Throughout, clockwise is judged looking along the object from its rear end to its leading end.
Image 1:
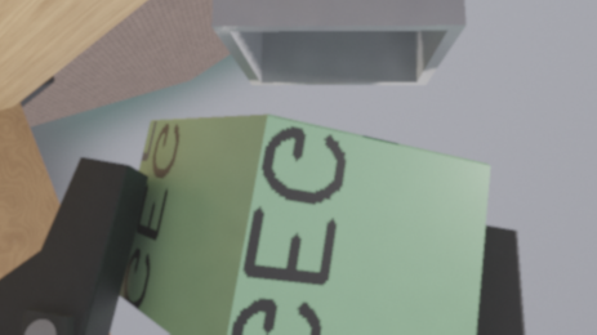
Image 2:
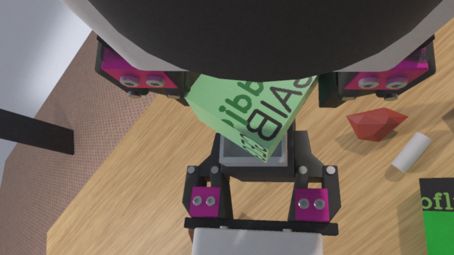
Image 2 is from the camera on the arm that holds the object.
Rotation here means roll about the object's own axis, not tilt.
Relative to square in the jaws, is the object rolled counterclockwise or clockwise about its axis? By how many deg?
clockwise, 31.9°
